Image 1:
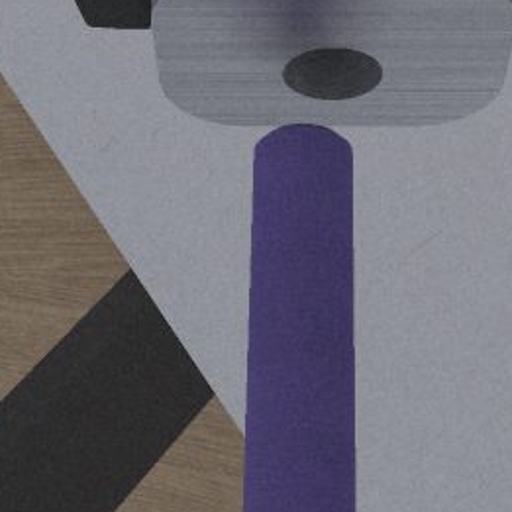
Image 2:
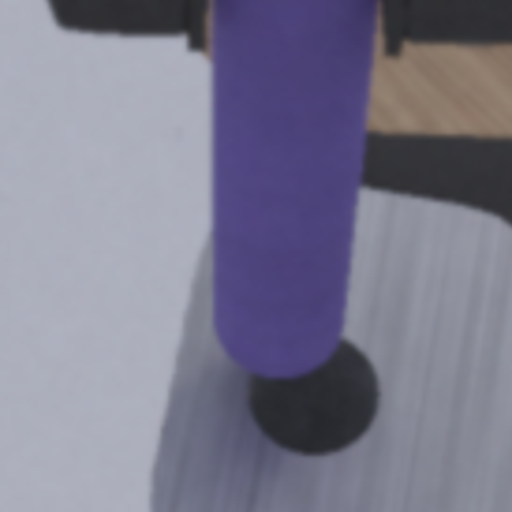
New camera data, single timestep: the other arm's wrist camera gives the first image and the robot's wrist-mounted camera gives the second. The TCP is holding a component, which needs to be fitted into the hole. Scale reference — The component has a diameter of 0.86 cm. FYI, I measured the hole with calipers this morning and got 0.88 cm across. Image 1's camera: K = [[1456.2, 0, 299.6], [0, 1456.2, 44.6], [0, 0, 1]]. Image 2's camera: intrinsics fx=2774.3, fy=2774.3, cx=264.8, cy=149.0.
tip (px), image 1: x=303, y=141
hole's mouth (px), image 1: x=332, y=74
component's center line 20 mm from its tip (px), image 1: x=301, y=363
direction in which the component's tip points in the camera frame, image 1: [0.01, -0.85, 0.53]
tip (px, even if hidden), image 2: x=278, y=321
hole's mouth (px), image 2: x=313, y=392
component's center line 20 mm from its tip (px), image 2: x=285, y=191
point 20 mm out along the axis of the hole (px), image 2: x=326, y=277
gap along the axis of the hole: 5.1 mm
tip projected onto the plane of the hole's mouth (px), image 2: x=276, y=348
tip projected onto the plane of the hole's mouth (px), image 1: x=303, y=91
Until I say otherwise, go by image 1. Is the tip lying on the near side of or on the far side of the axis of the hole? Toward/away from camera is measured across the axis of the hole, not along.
far side
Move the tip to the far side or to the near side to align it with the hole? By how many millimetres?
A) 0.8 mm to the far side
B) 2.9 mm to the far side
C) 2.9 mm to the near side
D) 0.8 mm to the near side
C
